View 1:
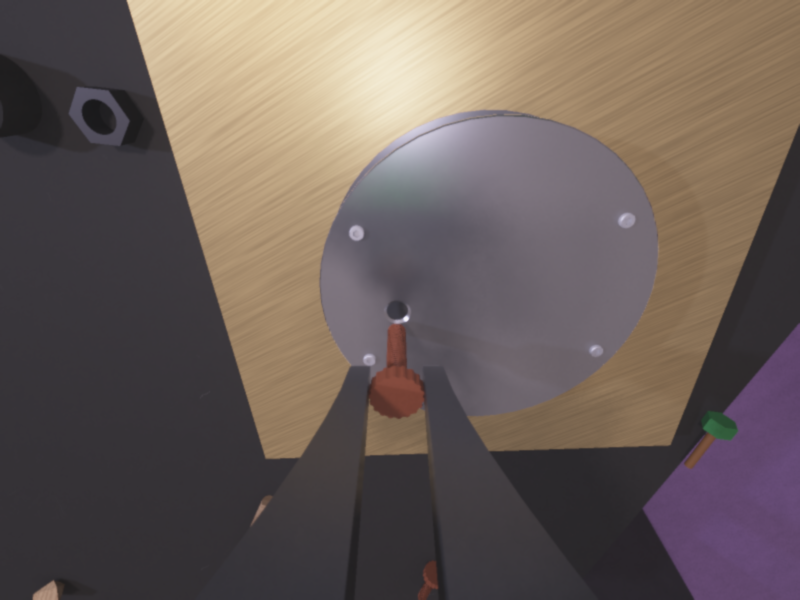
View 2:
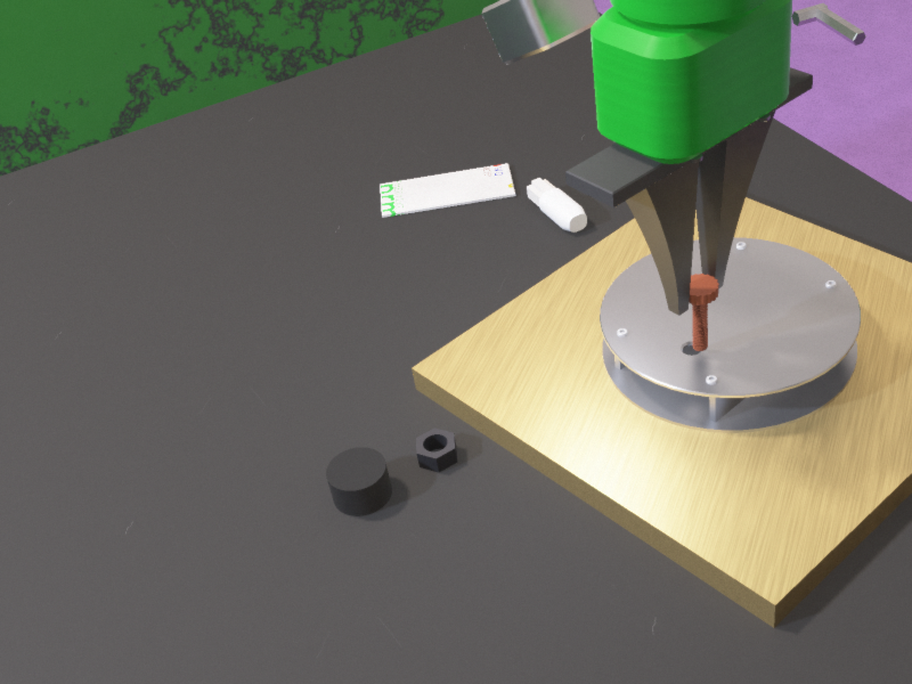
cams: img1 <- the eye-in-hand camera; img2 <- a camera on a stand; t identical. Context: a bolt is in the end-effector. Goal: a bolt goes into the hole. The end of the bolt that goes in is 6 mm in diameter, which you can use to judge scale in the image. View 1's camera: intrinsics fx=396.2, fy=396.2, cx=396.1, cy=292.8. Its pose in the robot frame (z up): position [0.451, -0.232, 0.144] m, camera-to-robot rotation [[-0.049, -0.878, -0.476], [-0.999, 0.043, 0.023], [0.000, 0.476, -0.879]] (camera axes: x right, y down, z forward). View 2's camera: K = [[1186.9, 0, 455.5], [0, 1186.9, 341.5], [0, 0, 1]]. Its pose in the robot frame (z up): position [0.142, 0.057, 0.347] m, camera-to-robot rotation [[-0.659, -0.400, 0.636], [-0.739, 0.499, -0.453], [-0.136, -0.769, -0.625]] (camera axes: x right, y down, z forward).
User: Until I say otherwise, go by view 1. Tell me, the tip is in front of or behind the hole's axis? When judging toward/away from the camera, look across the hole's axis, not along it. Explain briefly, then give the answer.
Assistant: View 1: tip at (396, 330), hole at (397, 312)
View 2: tip at (700, 346), hole at (691, 348)
Let g be the gap along the axis, d the offset away from view 1's camera, and s the offset to the right in view 1
s ≈ -0.2 mm
In view 1 it looks 6.0 mm out along the axis: 0.52 g + 0.86 d = 6.0
In view 2 it looks 0.5 mm out along the axis: 0.77 g - 0.44 d + 0.47 s = 0.5
Solving: g = 3.5 mm, d = 4.8 mm
So: Behind
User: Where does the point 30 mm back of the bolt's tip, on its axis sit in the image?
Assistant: (396, 395)
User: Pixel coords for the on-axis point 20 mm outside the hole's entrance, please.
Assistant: (397, 348)
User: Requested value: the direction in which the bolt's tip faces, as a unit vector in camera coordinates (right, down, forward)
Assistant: [0.00, -0.48, 0.88]
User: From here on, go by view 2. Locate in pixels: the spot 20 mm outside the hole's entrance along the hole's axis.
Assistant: (691, 309)
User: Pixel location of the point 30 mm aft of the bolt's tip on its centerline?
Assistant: (699, 287)
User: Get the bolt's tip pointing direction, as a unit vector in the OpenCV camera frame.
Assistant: [0.14, 0.77, 0.62]
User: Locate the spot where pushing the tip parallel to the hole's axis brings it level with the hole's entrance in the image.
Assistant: (700, 353)
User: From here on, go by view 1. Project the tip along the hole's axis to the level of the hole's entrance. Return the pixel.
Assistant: (396, 324)
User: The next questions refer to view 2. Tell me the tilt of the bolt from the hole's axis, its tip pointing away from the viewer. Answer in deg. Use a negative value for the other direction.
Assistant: 0
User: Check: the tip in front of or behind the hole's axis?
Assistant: In front
